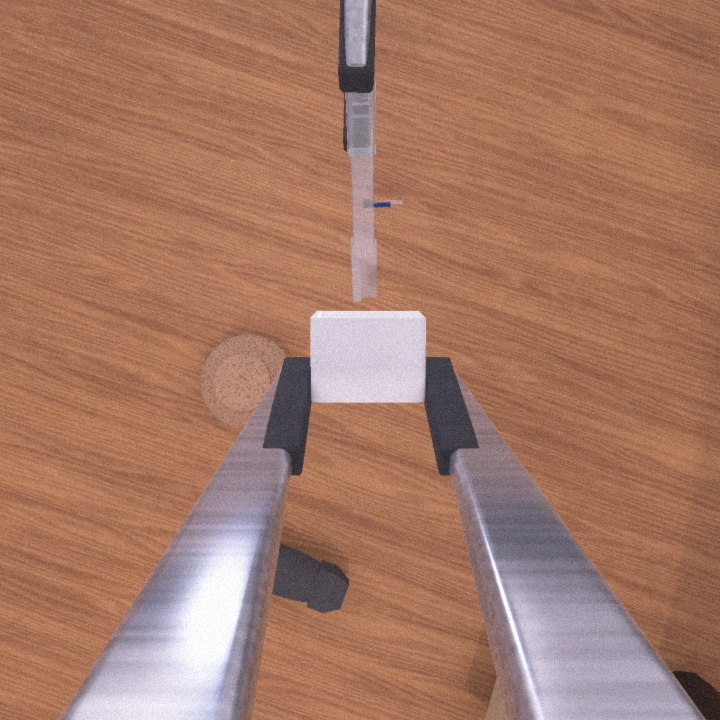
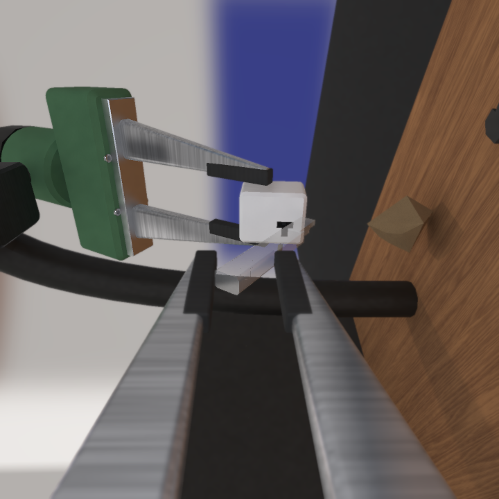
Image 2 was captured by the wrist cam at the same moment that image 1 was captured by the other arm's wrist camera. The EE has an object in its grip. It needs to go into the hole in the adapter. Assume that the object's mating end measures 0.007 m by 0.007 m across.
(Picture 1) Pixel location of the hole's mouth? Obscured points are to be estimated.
(383, 313)
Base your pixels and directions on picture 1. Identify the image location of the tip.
(364, 295)
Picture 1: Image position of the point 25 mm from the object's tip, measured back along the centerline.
(362, 208)
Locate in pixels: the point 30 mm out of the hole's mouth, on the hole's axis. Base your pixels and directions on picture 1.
(384, 199)
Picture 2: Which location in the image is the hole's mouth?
(284, 229)
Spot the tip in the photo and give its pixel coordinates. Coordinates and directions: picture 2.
(307, 225)
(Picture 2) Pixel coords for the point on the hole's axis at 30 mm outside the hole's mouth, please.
(287, 258)
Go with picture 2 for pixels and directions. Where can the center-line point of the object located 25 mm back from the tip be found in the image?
(282, 243)
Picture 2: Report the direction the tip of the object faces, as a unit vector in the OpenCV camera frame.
[0.55, -0.35, 0.75]
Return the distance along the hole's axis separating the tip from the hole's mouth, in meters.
0.0053
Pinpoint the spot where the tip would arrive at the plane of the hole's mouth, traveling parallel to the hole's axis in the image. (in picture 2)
(306, 220)
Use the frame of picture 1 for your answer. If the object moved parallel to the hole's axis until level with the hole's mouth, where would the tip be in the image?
(364, 314)
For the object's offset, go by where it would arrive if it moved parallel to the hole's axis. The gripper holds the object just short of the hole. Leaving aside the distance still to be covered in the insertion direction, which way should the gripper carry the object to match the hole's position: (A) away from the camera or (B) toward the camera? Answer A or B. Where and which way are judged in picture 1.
B
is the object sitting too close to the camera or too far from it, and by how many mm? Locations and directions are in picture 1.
too far from the camera, 10.0 mm
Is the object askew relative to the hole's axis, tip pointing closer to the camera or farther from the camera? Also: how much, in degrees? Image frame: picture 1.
30° farther
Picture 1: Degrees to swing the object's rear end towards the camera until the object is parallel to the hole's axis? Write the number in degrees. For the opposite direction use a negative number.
-30
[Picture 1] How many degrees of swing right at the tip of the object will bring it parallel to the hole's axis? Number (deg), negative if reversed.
-1
